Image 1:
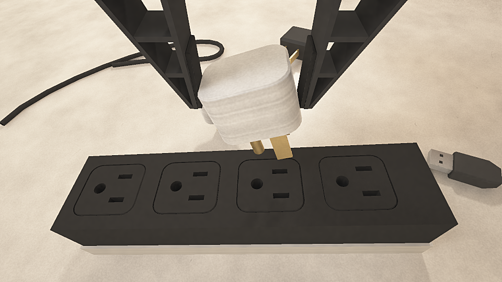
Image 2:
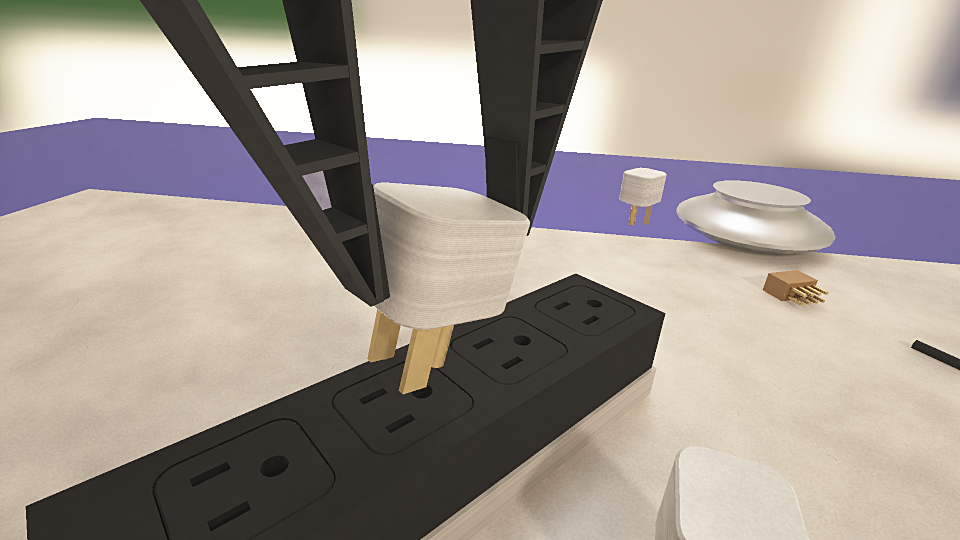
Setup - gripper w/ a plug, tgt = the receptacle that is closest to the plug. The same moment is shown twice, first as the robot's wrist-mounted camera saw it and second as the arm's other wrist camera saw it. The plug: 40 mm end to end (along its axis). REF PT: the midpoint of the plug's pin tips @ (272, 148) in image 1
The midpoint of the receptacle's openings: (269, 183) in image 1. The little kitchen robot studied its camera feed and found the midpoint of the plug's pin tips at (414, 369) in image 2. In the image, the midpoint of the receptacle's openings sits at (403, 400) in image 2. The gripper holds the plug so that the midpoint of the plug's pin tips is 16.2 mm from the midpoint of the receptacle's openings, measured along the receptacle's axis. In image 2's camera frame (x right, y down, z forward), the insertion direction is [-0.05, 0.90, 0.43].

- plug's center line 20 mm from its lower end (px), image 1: (259, 115)
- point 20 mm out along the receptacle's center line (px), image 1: (267, 159)
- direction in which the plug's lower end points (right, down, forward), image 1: [0.30, 0.65, 0.70]
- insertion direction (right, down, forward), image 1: [0.09, 0.62, 0.78]
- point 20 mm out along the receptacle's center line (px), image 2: (401, 336)
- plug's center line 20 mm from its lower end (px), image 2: (432, 291)
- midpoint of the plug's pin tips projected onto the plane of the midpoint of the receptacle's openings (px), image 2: (414, 422)
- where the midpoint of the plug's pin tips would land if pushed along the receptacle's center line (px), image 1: (273, 168)

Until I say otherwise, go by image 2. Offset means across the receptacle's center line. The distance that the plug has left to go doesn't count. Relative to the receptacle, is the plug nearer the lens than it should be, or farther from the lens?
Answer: Nearer

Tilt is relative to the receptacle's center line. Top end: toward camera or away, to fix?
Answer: toward

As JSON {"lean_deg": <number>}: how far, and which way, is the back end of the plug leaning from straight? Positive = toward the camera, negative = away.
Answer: {"lean_deg": -4}

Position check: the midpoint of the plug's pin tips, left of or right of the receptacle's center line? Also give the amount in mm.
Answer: 2.8 mm right

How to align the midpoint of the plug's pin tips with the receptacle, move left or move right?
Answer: left

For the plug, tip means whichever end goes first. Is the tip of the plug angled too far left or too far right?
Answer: Too far left

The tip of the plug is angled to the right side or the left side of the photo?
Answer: It is angled to the left side.
